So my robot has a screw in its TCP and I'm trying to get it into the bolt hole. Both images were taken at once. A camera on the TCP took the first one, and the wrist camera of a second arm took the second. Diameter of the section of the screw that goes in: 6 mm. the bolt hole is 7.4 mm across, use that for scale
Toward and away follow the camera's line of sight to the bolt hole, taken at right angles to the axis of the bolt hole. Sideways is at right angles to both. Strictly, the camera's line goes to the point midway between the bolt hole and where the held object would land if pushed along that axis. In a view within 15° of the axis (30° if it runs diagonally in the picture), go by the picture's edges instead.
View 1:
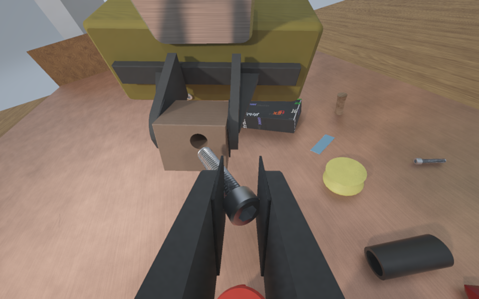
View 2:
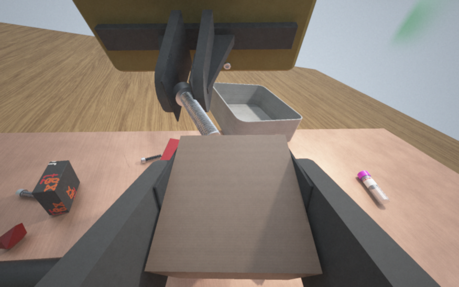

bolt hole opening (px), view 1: (198, 141)
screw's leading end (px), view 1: (204, 153)
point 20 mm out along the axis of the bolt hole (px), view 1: (186, 172)
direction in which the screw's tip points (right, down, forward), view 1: [-0.48, -0.46, 0.75]
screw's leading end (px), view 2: (213, 138)
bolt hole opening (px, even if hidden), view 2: (222, 150)
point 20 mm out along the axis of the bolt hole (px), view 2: (224, 110)
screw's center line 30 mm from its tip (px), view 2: (184, 93)
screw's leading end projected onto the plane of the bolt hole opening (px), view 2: (211, 153)
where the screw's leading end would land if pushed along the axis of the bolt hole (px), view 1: (207, 144)
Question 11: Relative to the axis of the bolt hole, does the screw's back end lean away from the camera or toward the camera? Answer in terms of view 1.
toward
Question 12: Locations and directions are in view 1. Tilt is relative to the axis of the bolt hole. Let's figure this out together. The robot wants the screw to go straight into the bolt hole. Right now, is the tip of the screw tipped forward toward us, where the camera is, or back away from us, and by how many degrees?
Back away from us, 13.3 degrees.
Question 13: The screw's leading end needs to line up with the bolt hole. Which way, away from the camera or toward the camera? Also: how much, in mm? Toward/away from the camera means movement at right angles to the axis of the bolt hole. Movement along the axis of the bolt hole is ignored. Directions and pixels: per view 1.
0.0 mm
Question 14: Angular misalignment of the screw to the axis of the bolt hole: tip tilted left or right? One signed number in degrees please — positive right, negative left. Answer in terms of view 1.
-26.7
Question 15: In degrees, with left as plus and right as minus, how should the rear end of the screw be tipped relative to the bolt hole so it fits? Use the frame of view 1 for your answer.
+26.7°
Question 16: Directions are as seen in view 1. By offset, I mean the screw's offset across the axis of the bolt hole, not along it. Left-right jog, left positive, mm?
3.8 mm
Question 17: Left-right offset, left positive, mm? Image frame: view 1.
-3.8 mm
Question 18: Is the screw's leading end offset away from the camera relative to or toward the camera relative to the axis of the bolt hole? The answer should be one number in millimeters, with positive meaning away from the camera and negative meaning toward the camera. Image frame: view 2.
1.9
